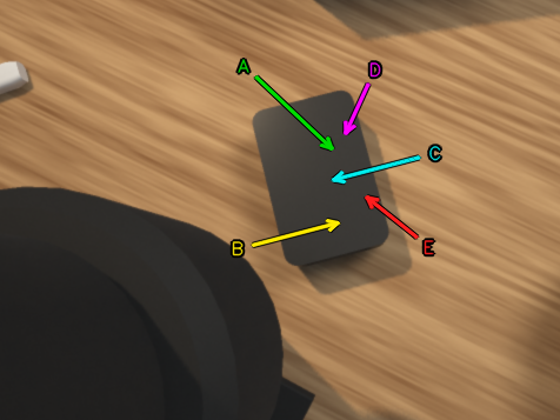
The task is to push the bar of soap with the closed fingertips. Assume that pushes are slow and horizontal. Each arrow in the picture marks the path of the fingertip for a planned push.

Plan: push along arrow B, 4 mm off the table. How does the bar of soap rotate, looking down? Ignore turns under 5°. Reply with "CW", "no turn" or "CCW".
CCW
